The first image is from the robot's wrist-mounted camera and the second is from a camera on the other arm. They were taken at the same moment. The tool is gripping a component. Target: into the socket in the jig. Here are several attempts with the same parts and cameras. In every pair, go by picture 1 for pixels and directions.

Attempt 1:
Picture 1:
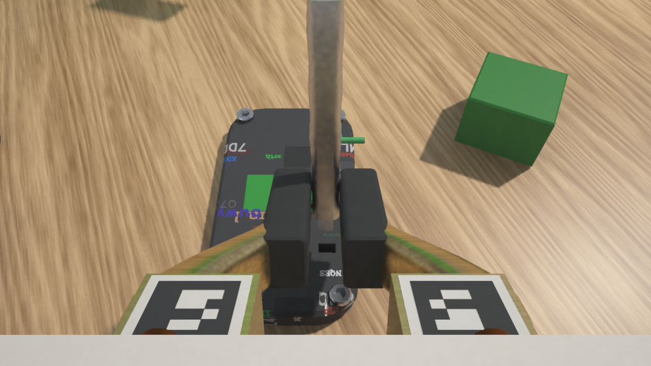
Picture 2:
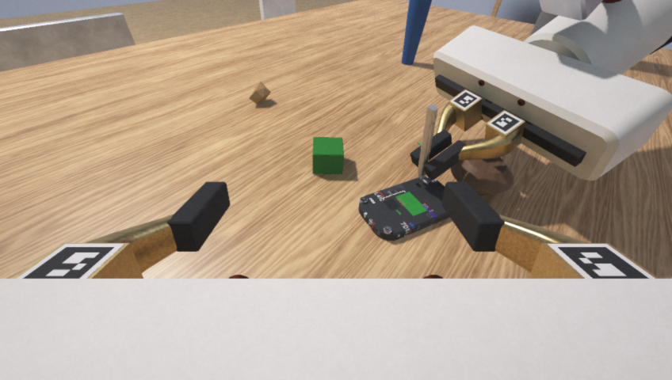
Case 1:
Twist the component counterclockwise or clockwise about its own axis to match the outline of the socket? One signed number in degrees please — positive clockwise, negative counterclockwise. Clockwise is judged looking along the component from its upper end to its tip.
0

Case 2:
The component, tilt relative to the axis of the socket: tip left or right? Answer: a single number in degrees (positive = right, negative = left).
0

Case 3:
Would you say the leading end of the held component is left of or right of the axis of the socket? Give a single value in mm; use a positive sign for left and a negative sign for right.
0.5

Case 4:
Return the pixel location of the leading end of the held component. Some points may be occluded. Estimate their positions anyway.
(325, 228)

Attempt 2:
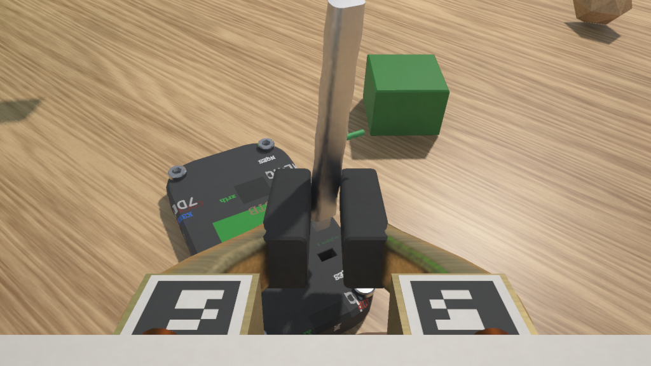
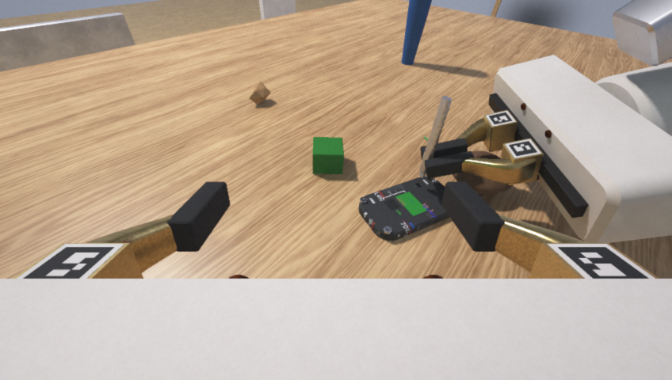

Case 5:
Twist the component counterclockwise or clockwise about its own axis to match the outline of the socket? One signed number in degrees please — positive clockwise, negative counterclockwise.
1

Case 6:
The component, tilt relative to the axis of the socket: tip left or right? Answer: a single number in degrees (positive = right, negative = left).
-3

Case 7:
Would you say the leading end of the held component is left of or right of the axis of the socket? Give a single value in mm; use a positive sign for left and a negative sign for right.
2.1

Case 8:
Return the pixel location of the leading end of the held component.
(320, 227)

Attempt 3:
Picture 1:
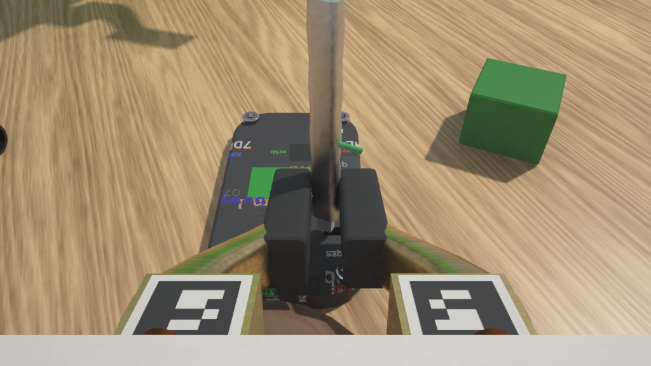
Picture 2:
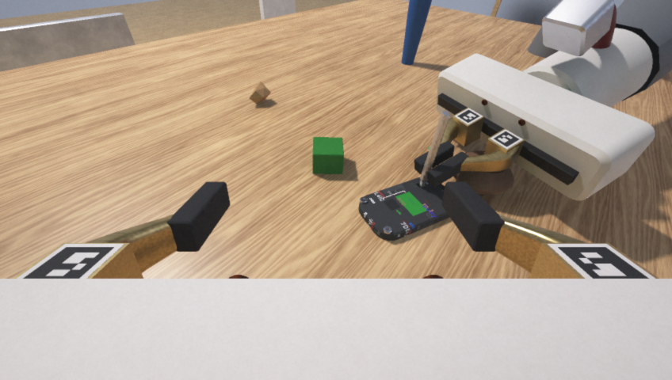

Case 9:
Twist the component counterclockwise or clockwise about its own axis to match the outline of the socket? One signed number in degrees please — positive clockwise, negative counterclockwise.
-25

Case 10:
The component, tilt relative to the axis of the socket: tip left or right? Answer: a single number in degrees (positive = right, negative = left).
0

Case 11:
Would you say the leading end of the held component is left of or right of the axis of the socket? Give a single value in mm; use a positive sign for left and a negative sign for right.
2.1

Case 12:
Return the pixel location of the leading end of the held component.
(325, 228)
